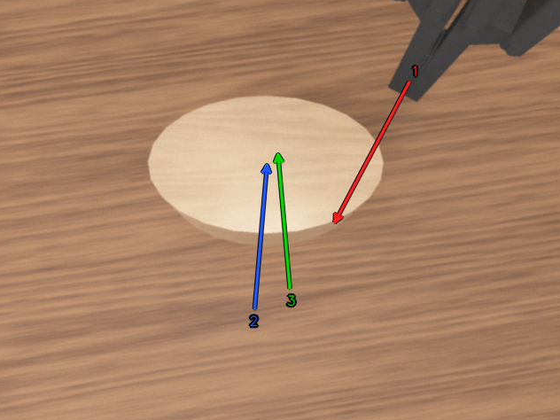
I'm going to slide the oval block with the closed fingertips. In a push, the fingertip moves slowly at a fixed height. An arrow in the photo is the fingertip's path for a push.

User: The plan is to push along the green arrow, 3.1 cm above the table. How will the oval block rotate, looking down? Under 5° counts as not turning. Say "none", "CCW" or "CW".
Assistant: CCW
